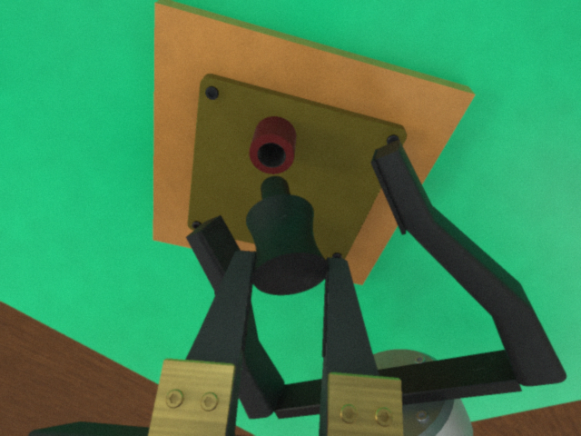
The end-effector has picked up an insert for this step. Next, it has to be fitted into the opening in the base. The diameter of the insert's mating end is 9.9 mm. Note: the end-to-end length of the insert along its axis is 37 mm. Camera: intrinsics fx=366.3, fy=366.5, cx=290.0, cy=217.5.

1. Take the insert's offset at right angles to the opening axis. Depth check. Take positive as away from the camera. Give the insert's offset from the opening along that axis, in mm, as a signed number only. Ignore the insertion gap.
-3

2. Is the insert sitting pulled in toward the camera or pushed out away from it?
Pulled in toward the camera, 3 mm.

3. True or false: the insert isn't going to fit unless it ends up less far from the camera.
False

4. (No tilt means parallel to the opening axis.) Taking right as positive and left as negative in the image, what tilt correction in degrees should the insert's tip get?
14.2°

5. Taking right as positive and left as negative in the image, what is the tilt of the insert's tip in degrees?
-14.2°

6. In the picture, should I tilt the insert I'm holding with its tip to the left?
No

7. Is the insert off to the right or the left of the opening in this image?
The right

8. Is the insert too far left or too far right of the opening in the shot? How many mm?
Right, 3 mm

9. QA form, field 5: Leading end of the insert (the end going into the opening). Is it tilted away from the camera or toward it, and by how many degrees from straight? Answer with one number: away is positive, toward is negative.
-7.2°

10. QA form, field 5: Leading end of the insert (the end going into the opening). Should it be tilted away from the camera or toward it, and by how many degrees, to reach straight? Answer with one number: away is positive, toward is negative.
7.2°

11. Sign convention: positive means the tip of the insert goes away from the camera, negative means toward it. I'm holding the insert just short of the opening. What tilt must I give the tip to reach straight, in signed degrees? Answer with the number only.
7.2
